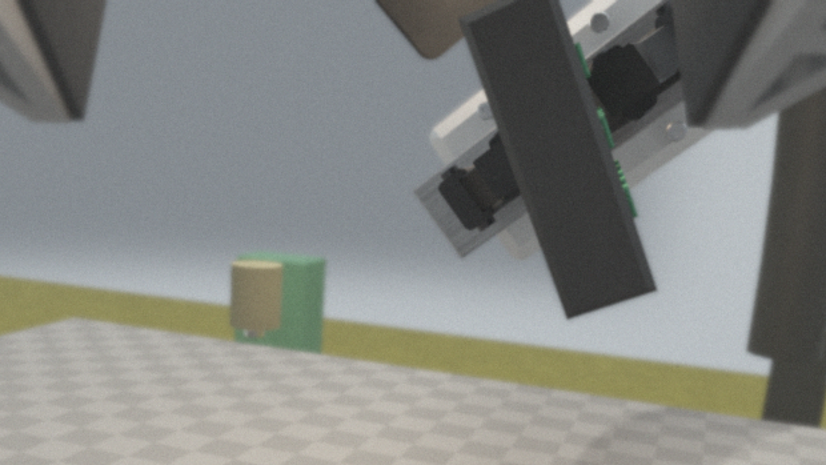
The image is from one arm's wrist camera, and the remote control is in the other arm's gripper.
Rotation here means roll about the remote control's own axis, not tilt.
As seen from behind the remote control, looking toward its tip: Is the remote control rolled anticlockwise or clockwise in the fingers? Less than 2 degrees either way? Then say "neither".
anticlockwise

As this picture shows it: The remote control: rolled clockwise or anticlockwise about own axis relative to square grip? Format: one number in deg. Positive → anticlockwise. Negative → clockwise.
-15
